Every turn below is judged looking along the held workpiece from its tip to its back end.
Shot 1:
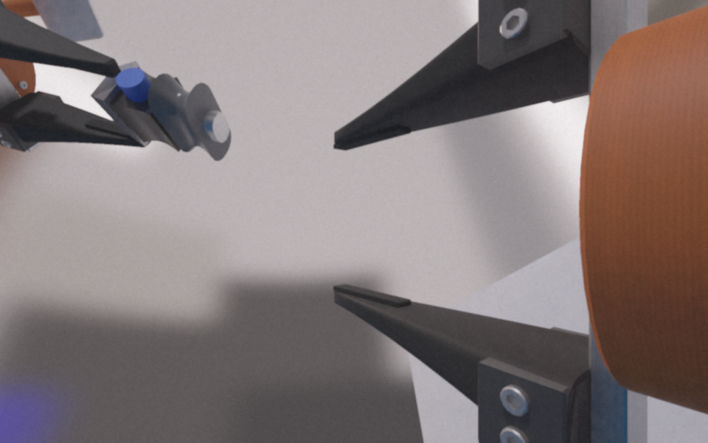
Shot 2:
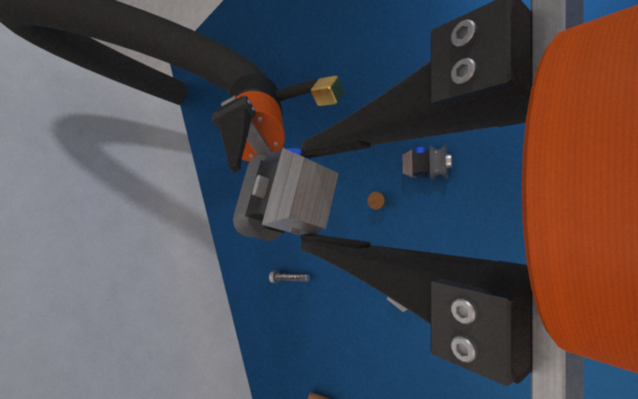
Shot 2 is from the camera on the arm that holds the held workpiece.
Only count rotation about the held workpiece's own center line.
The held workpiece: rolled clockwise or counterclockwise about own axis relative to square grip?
counterclockwise
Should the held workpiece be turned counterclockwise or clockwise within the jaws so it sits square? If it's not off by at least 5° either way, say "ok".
clockwise
